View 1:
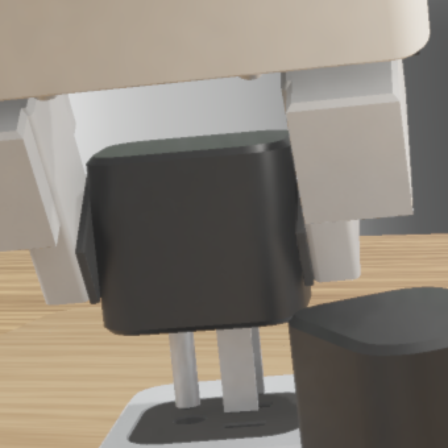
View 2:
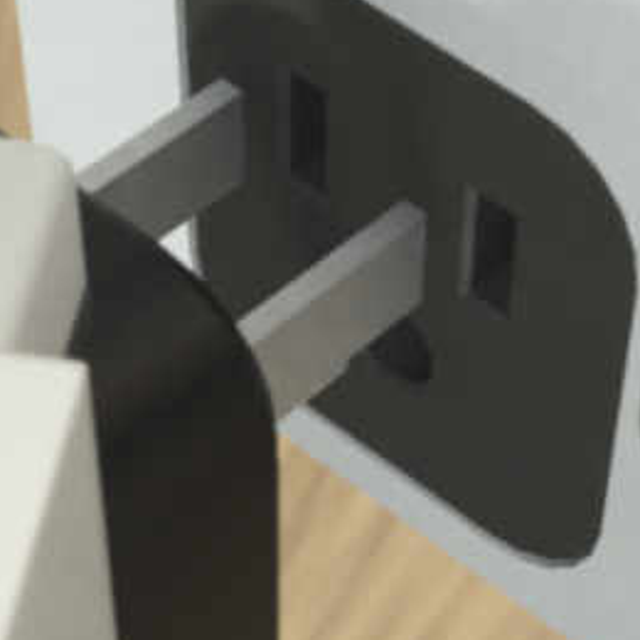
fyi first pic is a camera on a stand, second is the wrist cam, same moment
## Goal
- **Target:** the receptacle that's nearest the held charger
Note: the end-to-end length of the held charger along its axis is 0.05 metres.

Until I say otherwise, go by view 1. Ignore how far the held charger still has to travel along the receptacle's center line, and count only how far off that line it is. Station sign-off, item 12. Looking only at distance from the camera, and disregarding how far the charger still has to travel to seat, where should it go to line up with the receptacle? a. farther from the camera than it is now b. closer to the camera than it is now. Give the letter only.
b
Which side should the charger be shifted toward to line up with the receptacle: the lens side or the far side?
the lens side
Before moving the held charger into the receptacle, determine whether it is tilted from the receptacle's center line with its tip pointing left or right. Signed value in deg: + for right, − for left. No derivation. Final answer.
-1
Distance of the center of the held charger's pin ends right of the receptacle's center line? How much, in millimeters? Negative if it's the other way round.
0
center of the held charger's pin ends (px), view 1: (218, 405)
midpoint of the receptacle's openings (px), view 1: (220, 417)
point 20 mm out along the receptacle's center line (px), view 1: (208, 313)
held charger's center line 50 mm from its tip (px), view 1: (192, 145)
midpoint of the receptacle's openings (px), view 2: (390, 266)
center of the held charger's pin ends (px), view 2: (325, 257)
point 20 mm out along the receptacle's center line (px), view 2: (116, 480)
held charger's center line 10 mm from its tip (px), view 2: (190, 356)
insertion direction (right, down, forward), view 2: [0.64, -0.58, 0.51]
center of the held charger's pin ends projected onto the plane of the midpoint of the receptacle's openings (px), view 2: (343, 243)
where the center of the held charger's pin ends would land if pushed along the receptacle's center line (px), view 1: (219, 412)
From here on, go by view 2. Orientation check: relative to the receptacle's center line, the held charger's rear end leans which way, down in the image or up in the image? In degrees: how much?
up, 1°
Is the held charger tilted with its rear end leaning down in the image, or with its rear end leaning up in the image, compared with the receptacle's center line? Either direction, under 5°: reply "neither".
neither
